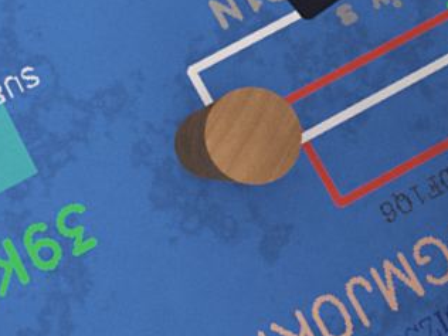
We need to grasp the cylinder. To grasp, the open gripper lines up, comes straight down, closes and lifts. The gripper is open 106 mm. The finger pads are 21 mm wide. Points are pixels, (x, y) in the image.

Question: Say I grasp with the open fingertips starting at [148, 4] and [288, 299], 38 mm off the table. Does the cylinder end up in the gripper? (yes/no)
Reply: yes
